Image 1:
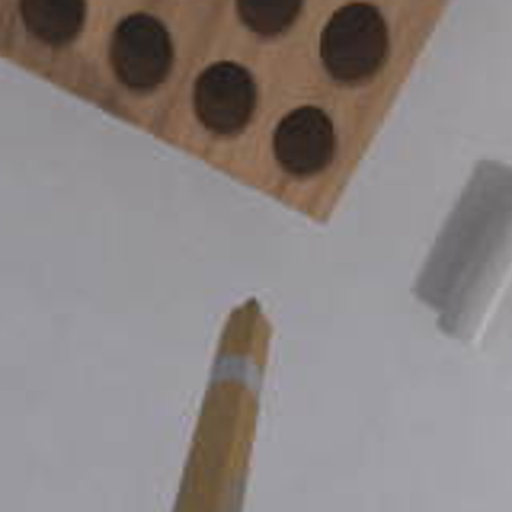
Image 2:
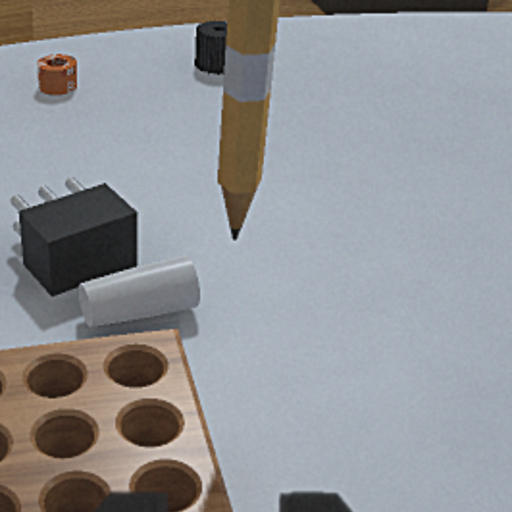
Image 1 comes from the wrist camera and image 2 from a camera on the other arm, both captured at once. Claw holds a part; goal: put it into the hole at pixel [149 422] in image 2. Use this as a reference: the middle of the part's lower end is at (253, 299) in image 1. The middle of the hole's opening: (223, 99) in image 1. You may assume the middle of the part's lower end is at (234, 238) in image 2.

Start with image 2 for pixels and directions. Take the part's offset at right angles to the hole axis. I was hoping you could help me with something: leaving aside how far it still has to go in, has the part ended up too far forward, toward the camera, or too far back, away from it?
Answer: back
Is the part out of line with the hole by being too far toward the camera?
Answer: No
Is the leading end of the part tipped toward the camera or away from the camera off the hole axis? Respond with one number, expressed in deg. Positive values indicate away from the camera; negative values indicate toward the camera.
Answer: 6
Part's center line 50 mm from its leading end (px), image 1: (233, 389)
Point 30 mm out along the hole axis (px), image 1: (221, 134)
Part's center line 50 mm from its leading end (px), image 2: (248, 70)
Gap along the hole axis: 40.4 mm
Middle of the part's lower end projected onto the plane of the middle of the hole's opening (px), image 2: (225, 357)
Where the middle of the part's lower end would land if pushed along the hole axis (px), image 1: (252, 236)
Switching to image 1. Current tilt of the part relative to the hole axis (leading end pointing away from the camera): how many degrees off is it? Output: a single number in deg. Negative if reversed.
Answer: 4
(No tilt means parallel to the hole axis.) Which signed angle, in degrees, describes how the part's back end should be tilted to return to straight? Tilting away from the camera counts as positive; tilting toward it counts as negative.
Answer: +4°
